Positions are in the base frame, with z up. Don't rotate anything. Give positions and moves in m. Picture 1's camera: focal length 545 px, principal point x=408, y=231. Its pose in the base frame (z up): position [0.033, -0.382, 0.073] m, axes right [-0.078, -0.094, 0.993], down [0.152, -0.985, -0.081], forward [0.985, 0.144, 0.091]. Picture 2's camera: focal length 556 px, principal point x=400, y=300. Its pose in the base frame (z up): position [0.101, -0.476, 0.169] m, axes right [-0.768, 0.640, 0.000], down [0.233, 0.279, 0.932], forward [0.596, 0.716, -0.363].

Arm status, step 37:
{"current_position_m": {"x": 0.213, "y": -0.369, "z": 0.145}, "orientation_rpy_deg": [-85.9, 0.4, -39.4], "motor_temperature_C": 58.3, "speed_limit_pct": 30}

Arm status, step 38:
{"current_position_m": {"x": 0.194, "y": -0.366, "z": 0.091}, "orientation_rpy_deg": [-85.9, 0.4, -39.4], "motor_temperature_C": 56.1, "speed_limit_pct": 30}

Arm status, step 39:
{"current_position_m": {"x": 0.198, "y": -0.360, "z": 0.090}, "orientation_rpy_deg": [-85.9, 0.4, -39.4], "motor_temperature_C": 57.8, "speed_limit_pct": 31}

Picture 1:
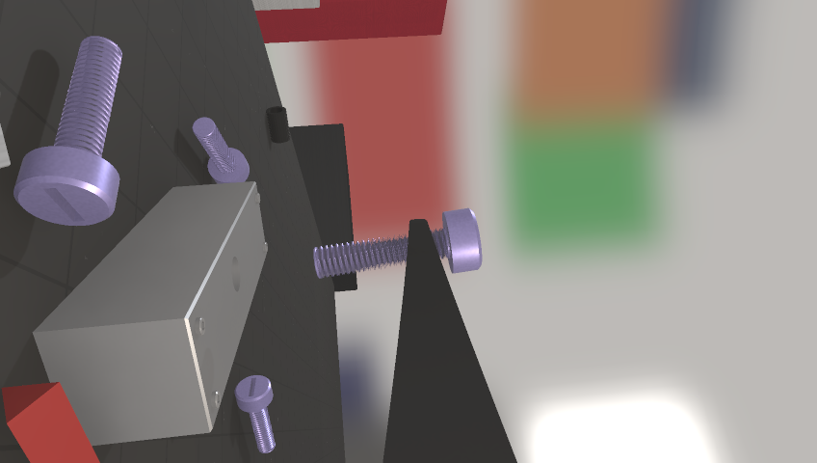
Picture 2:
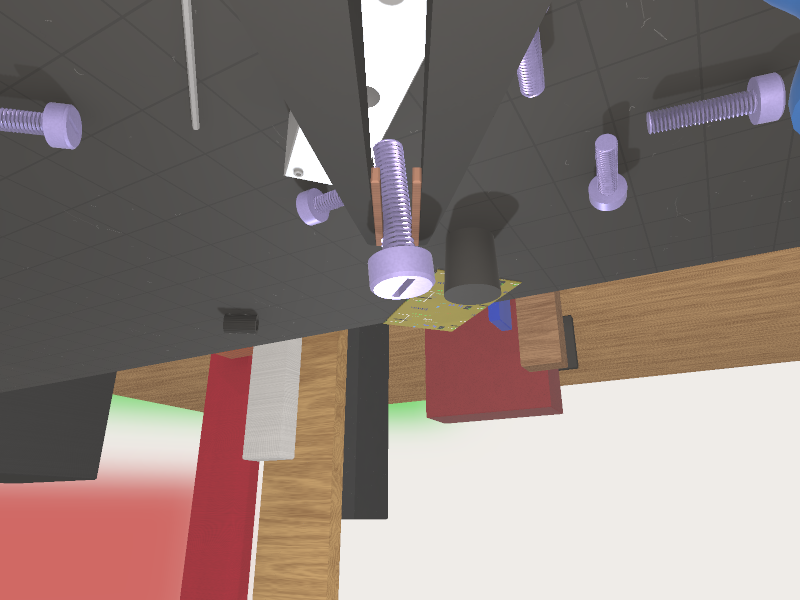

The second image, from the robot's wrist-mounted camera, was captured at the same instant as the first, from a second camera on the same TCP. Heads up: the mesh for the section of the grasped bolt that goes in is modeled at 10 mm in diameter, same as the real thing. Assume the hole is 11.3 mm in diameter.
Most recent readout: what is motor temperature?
57.8 C

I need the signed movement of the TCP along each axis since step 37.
{"x": -0.015, "y": 0.009, "z": -0.055}

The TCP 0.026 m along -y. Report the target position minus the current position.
{"x": 0.000, "y": -0.026, "z": 0.000}
